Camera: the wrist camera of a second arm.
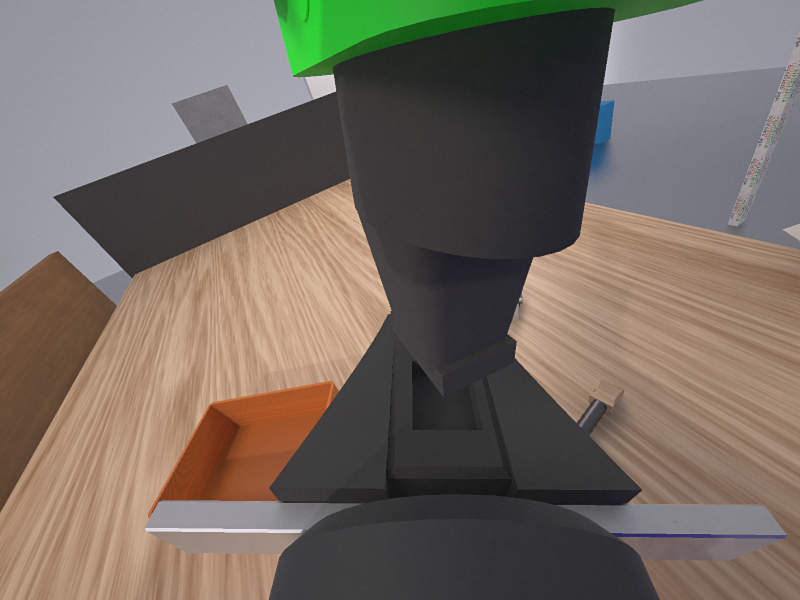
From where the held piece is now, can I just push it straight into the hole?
Not yet. Swing the held piece's rear end 4° to the right, pivoting on its tip. Roll it 27° clockwise, as seen from its rear end. Shift the held piece 1 mm to the left and 5 mm away from the viewer. Then push it straight in.
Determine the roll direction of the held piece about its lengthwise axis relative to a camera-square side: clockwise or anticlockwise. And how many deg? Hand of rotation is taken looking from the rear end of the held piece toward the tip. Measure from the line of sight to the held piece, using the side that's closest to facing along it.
Anticlockwise, 31°
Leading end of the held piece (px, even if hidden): (448, 358)
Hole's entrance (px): (443, 391)
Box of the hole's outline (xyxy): [412, 360, 483, 430]
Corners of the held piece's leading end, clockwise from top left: (410, 347), (451, 330), (492, 371), (445, 393)
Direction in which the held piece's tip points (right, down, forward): [0.11, 0.82, 0.56]
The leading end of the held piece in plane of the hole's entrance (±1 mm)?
No
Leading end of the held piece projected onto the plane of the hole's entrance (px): (445, 408)
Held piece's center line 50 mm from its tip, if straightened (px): (465, 99)
